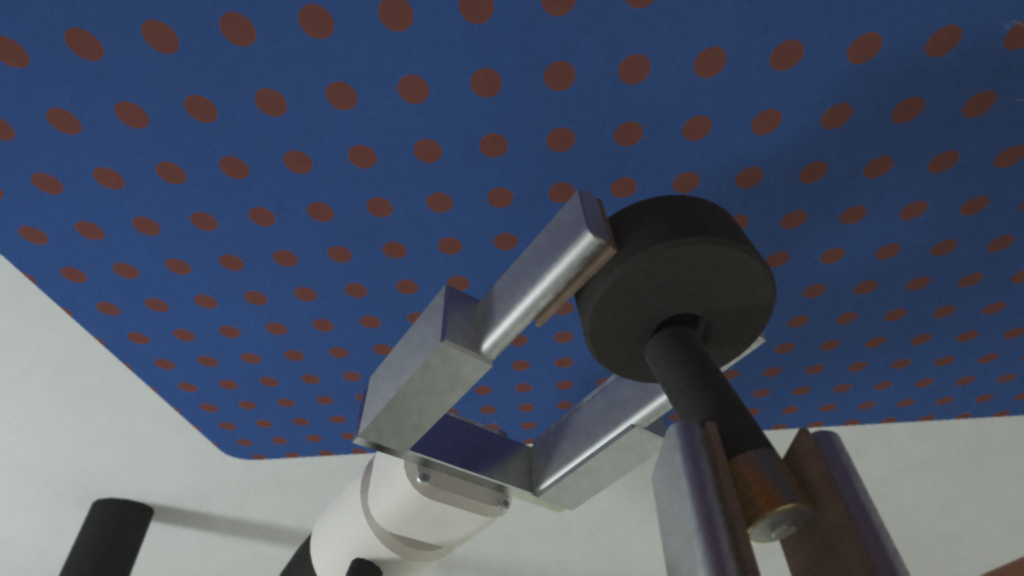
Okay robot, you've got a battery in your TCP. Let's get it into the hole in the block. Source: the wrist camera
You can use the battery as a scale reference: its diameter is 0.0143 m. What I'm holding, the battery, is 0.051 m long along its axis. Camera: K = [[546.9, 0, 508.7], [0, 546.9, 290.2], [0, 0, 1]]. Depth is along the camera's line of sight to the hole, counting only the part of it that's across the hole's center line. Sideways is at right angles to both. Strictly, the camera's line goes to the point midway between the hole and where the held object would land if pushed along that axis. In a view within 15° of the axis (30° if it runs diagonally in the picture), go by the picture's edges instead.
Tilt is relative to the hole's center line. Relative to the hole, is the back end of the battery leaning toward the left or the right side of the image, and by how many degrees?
Toward the right side, 7 degrees
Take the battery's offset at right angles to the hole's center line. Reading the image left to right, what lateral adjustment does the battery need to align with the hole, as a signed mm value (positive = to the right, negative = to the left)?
+3.5 mm
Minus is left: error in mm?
-3.5 mm
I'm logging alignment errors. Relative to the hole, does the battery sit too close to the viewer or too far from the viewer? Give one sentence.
It sits too close to the viewer.
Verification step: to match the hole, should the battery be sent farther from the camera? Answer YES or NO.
YES
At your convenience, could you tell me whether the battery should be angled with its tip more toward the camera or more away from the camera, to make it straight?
Away
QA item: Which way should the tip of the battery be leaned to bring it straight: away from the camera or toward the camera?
The tip should be leaned 4° away from the camera.
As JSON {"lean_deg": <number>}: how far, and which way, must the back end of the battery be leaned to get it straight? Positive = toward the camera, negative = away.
{"lean_deg": 4}
